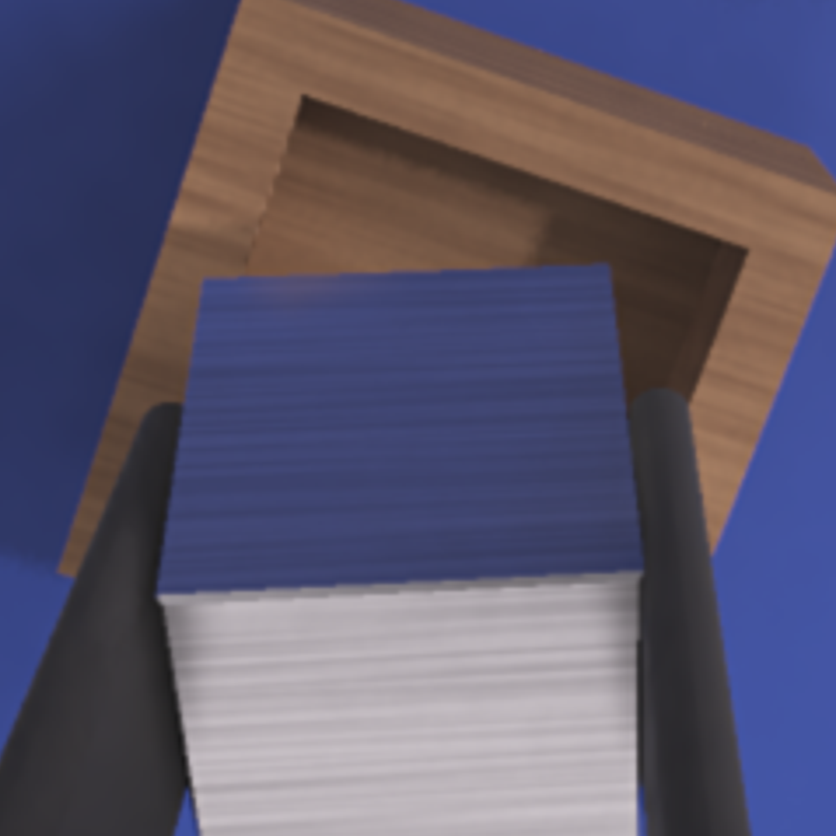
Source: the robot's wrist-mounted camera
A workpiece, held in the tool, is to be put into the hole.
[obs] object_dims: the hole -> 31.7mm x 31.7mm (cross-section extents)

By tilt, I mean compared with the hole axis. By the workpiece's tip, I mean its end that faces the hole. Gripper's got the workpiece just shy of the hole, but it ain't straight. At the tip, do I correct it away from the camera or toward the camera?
Away
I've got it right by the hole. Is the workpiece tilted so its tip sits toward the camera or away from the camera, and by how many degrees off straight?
Tip toward the camera, 20°
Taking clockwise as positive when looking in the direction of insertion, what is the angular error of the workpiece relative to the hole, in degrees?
-21°
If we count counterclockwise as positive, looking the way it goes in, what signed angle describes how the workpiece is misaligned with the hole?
21°
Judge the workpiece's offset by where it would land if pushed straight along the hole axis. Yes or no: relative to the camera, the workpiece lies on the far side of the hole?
Yes
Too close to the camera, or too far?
Too far.
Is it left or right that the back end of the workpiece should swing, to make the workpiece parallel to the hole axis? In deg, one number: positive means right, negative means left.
-1
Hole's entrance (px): (454, 387)
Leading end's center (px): (418, 426)
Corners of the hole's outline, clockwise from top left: (301, 93), (750, 248), (593, 655), (158, 525)
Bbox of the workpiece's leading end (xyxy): [203, 261, 609, 578]
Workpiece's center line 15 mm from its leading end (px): (417, 579)
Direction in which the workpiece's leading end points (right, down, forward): [-0.11, -0.59, 0.80]
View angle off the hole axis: 17°
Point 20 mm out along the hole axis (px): (452, 483)
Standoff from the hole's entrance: 7.0 mm
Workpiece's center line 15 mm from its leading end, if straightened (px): (413, 503)
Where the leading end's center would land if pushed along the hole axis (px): (420, 394)
